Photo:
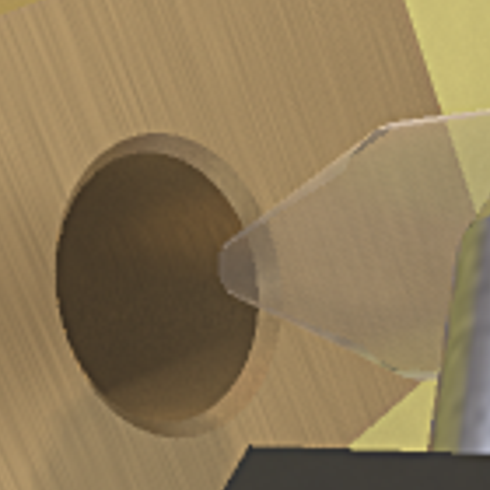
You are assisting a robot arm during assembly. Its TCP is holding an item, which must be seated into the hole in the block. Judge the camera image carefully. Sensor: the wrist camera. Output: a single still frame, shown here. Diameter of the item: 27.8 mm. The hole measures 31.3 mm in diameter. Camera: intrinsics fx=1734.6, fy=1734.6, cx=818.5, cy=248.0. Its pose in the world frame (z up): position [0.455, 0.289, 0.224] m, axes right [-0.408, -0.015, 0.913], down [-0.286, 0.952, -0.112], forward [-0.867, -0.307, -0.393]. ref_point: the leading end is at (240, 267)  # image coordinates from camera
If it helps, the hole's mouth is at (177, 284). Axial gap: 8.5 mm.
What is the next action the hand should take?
It's lined up and straight, so push it straight in.

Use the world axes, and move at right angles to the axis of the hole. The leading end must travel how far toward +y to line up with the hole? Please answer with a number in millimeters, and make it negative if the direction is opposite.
1.3

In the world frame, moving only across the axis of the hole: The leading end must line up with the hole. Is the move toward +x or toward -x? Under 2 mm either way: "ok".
ok

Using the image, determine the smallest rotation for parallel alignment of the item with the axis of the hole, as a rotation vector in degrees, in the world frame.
[2, -1, 0]

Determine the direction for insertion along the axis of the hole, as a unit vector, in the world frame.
[0.00, 0.00, -1.00]
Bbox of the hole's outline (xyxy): [69, 150, 270, 420]
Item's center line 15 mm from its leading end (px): (345, 257)
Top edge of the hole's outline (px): (157, 149)
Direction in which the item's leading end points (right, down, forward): [-0.90, 0.08, 0.42]
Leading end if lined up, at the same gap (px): (235, 276)
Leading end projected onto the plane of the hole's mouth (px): (182, 275)
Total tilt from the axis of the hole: 2.4 deg
